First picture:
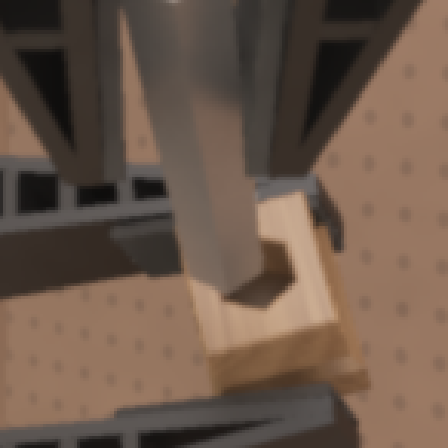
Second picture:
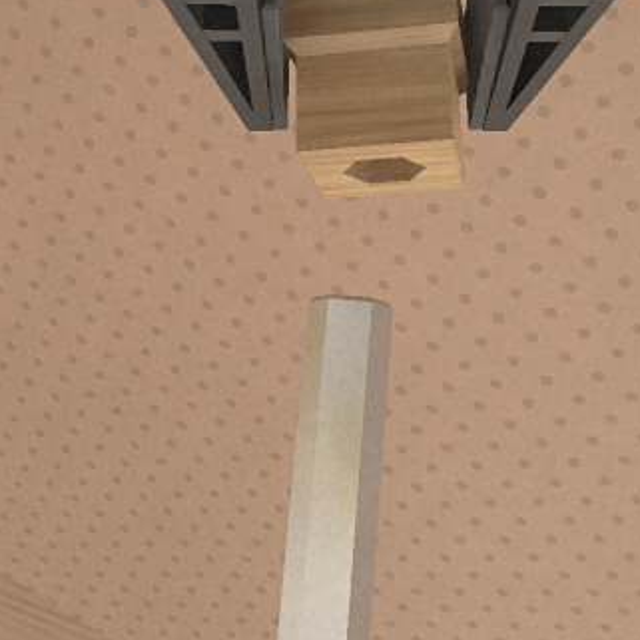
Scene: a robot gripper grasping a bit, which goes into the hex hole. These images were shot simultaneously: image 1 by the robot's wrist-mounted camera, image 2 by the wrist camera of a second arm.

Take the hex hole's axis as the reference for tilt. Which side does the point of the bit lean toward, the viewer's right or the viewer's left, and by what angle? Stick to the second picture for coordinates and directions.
The viewer's right, 6°

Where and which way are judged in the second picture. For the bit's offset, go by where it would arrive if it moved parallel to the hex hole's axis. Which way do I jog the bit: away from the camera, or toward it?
away

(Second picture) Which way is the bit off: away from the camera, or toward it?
toward

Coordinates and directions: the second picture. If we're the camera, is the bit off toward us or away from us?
toward us

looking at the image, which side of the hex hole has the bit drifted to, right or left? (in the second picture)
left

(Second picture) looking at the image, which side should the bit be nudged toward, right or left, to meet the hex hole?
right

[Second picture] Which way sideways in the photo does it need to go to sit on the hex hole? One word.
right

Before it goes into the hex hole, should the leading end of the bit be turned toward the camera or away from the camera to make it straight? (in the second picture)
away

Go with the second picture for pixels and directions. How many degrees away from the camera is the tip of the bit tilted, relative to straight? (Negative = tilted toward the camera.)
-6°
